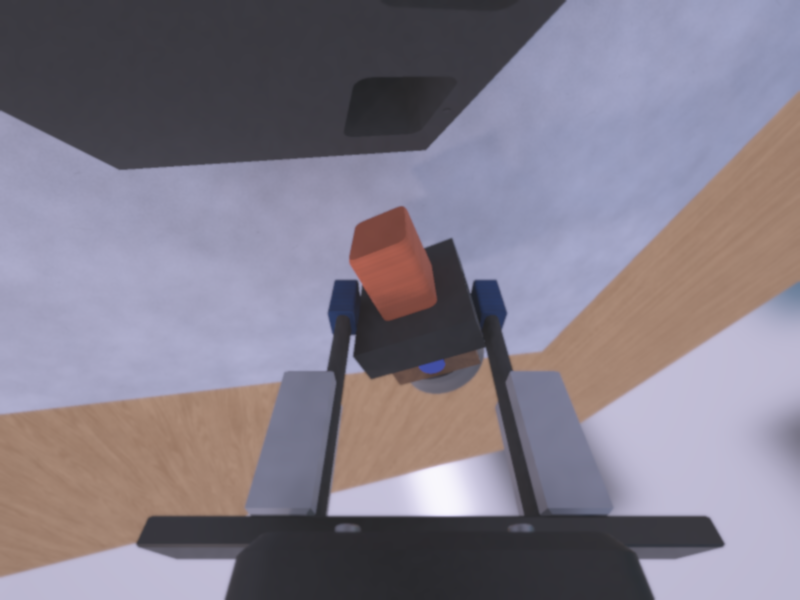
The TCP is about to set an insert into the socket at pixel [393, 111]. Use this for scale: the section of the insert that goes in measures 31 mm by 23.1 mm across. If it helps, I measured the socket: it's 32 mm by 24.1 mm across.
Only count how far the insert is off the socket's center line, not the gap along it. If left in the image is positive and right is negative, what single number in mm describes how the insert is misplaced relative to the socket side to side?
+10 mm

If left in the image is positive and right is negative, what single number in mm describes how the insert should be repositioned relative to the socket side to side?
-10 mm

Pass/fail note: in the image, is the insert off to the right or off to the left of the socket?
Off to the left

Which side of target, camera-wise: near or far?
Far.

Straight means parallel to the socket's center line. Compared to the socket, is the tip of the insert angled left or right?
Left.

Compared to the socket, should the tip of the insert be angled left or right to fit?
Right.

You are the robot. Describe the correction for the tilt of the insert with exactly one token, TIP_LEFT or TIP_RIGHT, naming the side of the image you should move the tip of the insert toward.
TIP_RIGHT

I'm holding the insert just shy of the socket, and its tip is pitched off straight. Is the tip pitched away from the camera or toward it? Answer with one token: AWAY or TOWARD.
TOWARD

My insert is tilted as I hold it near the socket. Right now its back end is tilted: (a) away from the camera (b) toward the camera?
a
